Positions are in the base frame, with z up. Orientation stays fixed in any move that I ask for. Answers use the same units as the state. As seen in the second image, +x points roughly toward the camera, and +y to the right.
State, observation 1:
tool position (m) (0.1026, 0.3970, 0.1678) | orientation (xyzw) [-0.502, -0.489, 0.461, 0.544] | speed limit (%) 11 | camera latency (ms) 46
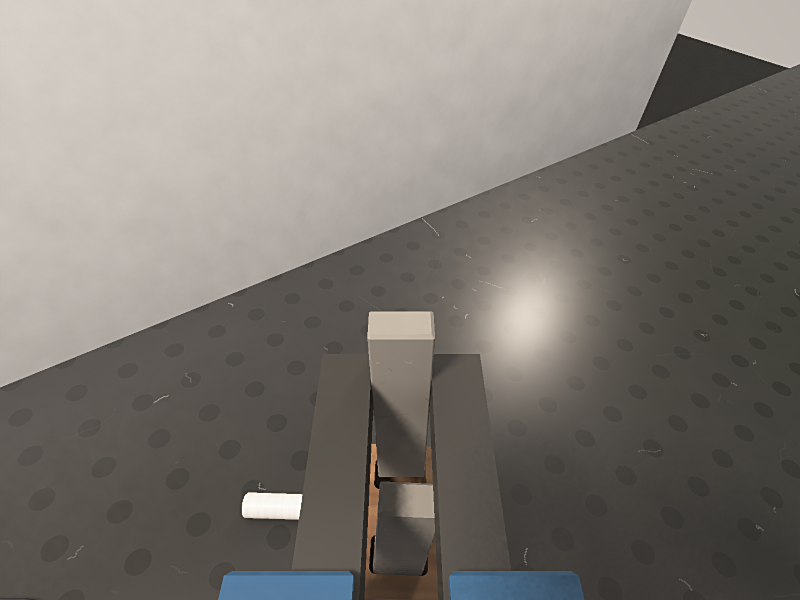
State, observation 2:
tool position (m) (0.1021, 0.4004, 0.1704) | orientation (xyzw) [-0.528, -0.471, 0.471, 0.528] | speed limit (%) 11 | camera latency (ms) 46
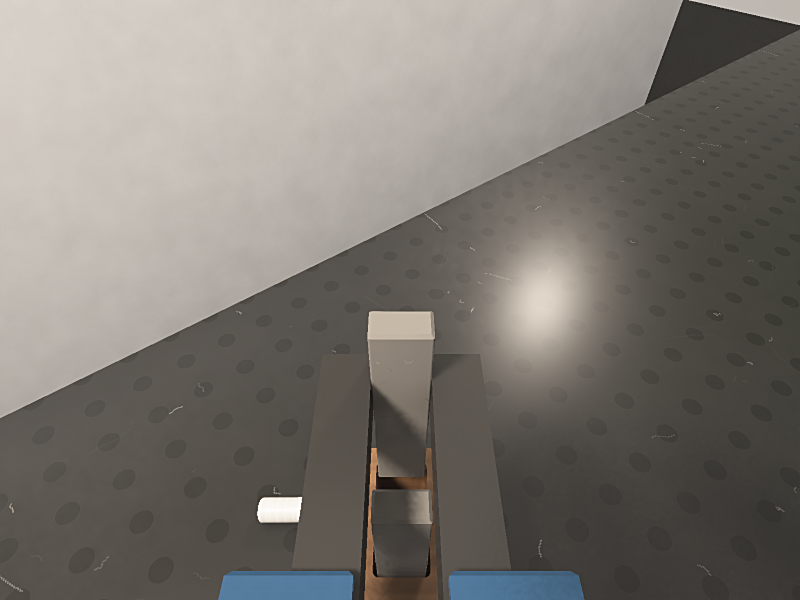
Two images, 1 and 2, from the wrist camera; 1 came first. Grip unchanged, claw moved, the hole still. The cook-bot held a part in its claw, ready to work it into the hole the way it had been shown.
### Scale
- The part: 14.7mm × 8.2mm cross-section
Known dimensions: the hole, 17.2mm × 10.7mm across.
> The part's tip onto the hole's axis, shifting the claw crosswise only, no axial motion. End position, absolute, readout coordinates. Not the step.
(0.1025, 0.4004, 0.1704)
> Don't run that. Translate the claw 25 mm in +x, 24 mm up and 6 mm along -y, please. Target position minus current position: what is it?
(0.0250, -0.0060, 0.0240)
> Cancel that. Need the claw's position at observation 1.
(0.1026, 0.3970, 0.1678)
